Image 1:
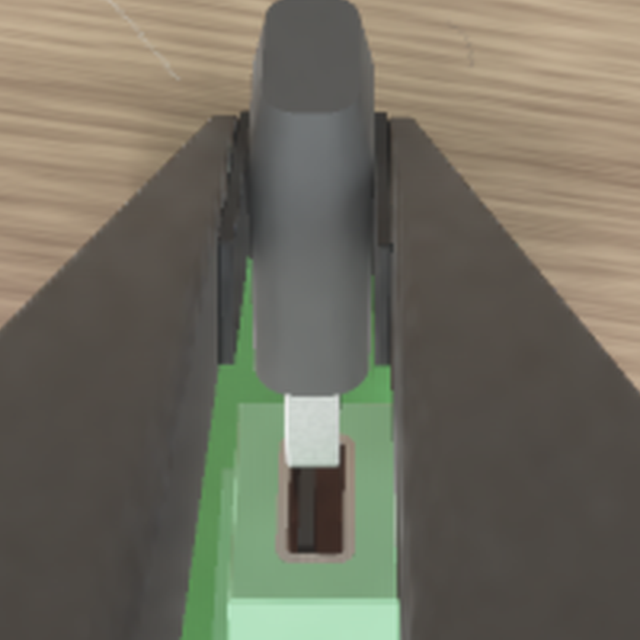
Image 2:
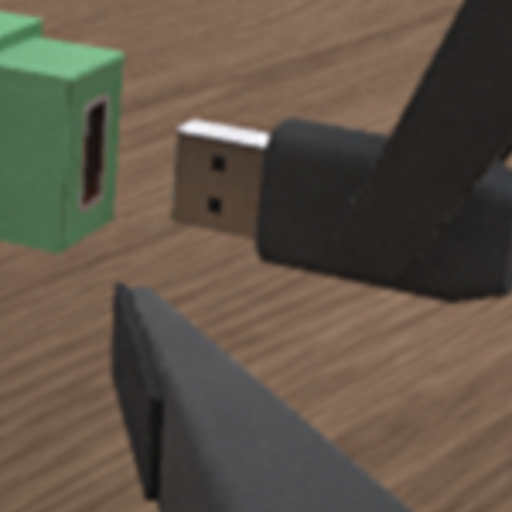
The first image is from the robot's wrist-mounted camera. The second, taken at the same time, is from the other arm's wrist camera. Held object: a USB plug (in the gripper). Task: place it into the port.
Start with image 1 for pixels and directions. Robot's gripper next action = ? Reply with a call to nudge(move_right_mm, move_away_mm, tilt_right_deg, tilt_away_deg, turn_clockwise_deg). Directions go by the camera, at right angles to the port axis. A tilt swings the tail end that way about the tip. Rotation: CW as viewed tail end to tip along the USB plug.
nudge(0.2, -0.1, 0, 0, 0)
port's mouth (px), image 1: x=316, y=497
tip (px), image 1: x=314, y=412
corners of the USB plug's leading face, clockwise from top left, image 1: x=290, y=359, x=340, y=359, x=339, y=467, x=286, y=467
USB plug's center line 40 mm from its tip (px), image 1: x=311, y=68
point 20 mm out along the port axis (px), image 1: x=315, y=351
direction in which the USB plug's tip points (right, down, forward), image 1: [-0.02, 0.72, 0.69]
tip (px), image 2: x=180, y=171
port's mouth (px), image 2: x=93, y=153
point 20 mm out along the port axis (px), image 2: x=242, y=182
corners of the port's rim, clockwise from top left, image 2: x=87, y=109, x=105, y=99, x=100, y=195, x=81, y=206
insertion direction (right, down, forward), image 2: [-0.86, -0.22, 0.46]
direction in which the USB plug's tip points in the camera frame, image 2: [-0.86, -0.22, 0.46]
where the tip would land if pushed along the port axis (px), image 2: x=94, y=153
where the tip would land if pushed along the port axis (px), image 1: x=314, y=495
